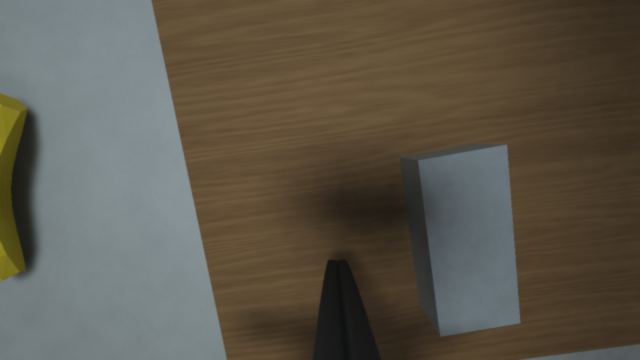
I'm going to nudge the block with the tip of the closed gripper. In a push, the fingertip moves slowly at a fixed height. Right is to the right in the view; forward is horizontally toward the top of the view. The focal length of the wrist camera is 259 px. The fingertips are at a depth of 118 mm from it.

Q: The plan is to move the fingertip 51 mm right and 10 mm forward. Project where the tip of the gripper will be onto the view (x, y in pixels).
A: (449, 243)

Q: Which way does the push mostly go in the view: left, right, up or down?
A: right

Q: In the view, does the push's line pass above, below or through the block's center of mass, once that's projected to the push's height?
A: Through it

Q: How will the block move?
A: It slides along with almost no turn.

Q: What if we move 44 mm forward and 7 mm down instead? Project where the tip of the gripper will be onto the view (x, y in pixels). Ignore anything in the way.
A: (336, 167)
